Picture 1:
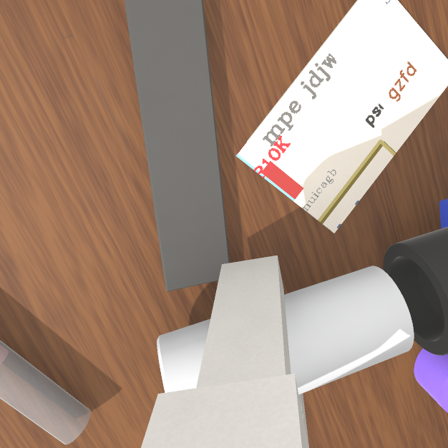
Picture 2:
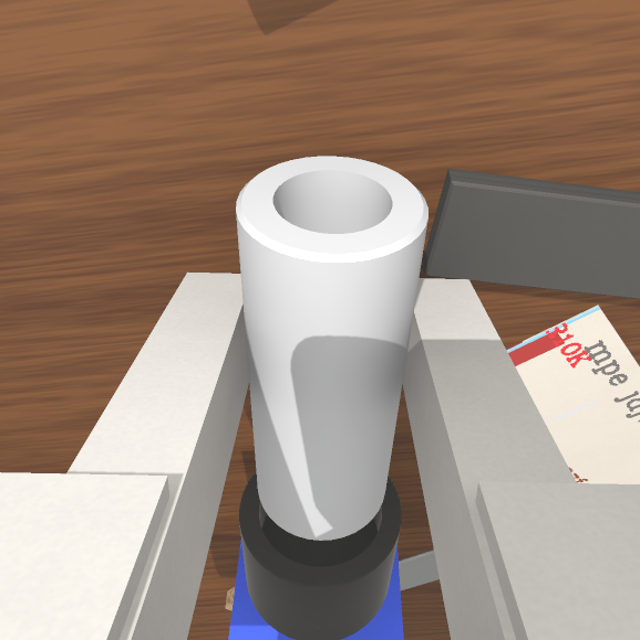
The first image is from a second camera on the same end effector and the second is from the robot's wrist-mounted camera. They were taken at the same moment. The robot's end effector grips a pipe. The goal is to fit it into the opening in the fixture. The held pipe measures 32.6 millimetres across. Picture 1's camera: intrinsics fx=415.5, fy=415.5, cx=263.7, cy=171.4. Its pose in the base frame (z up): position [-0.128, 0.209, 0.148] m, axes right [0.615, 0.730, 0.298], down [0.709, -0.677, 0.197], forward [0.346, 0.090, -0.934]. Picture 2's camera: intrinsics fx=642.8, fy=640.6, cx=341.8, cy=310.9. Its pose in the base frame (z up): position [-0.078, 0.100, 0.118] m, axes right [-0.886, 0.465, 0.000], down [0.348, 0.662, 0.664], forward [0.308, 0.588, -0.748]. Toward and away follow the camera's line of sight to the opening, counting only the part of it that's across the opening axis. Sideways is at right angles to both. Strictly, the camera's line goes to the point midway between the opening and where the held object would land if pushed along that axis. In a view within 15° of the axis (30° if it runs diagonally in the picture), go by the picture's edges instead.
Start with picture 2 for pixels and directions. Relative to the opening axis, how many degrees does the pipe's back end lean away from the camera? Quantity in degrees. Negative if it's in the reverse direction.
0.0

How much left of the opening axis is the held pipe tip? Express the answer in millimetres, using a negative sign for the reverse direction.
0.0
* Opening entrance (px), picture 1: (414, 297)
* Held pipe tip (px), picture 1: (386, 307)
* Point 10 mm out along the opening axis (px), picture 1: (392, 305)
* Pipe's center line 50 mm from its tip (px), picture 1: (263, 352)
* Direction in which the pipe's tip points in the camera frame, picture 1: [0.94, -0.23, 0.25]
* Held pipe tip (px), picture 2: (321, 481)
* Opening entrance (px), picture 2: (320, 507)
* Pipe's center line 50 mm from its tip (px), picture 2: (327, 341)
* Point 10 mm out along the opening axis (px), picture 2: (321, 486)
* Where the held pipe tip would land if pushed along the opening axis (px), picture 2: (320, 507)
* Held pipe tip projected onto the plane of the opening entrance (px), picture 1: (414, 297)
